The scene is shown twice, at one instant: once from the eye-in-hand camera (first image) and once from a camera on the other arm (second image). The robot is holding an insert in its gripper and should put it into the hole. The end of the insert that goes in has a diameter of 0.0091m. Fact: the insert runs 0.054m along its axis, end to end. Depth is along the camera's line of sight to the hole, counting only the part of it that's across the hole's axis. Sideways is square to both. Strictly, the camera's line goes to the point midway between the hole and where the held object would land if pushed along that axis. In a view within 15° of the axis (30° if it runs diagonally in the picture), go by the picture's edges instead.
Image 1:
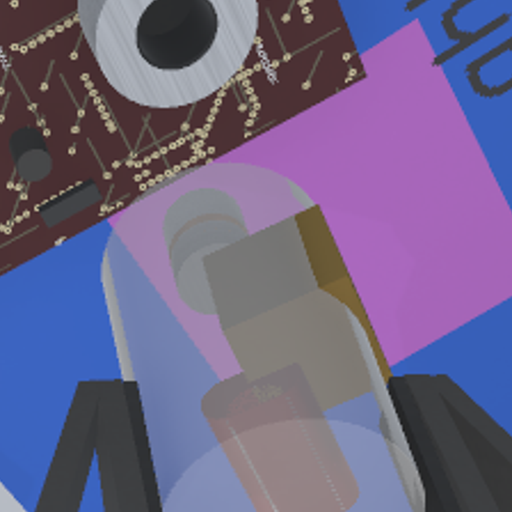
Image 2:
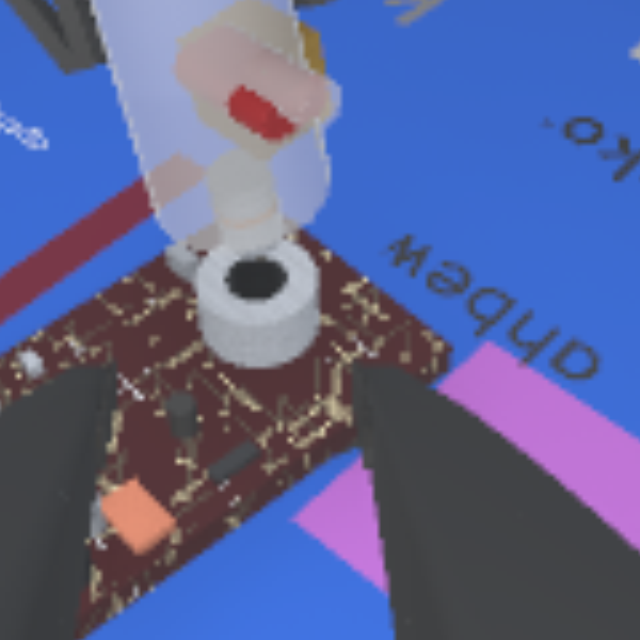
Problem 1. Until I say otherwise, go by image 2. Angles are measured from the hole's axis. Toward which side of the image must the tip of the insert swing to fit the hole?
Left
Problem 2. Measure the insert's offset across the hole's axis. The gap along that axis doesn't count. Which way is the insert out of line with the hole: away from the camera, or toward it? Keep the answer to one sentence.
It is out of line toward the camera.
